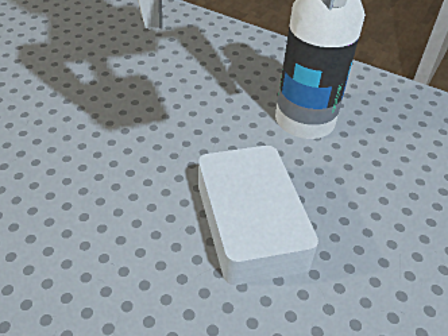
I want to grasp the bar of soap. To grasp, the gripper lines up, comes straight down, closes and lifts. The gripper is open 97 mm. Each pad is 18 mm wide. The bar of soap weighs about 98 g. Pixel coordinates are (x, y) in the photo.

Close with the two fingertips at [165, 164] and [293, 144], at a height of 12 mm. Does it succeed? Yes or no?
No
